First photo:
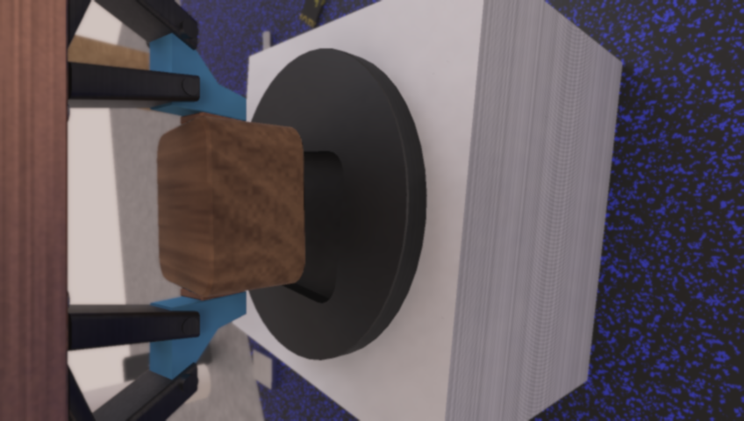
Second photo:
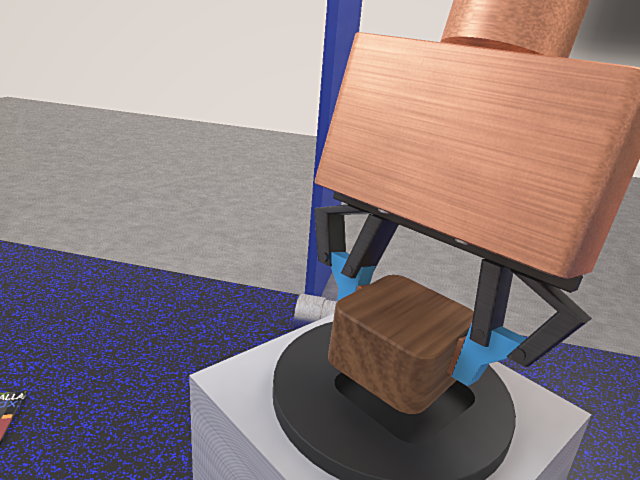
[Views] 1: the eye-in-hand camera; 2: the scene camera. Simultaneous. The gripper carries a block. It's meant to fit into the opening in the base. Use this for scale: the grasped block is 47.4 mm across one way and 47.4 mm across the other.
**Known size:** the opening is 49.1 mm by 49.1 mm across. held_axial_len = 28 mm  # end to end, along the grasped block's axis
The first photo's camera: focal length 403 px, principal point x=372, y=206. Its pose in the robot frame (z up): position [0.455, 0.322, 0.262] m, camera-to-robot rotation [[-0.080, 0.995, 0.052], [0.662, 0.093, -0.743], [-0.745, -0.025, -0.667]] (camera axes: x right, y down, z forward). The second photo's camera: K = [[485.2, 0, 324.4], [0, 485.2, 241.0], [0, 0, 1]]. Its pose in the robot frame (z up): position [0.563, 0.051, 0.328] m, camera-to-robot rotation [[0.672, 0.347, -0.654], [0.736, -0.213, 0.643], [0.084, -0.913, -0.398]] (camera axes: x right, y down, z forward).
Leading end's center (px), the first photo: x=267, y=205
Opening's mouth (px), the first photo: x=297, y=221
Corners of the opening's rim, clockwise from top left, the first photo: x=269, y=151, x=346, y=150, x=333, y=310, x=260, y=275
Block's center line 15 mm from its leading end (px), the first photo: x=223, y=206
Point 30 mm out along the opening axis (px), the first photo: x=210, y=221
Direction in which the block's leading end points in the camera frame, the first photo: [0.75, -0.02, 0.67]
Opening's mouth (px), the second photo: x=404, y=388
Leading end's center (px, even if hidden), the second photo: x=396, y=363
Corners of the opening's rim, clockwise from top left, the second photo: x=325, y=381, x=397, y=342, x=483, y=396, x=414, y=451
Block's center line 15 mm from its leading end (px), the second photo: x=402, y=335
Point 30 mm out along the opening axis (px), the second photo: x=415, y=331
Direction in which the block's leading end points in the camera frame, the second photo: [-0.12, 0.90, 0.42]
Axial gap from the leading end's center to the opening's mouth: 11.0 mm
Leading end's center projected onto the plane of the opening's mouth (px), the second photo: x=392, y=383
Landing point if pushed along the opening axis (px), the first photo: x=296, y=206
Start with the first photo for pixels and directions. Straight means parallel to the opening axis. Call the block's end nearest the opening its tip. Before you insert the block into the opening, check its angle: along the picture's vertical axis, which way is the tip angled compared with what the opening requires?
Up
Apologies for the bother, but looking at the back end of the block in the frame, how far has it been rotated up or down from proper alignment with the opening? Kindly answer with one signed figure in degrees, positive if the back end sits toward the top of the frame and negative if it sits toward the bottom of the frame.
-2°
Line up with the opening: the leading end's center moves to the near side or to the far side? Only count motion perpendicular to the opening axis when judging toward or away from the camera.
Near side
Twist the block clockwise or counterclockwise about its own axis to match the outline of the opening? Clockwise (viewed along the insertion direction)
Clockwise
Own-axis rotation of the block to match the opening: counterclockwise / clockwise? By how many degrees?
Clockwise, 6°
